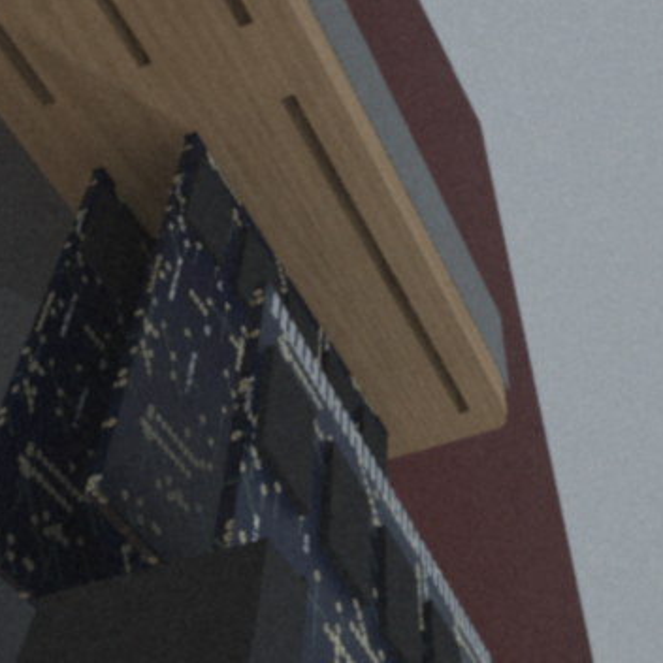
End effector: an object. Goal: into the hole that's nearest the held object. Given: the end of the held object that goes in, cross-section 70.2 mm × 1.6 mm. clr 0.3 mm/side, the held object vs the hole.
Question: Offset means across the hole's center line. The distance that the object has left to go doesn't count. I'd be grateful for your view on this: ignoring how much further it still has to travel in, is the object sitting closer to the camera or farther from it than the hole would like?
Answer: closer
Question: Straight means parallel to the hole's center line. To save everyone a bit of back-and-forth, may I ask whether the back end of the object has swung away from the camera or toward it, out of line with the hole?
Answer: Toward
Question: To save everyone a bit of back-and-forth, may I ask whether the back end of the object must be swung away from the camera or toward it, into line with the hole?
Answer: Away
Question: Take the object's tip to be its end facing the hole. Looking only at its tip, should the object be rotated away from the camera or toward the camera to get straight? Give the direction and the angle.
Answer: Toward the camera, 6°
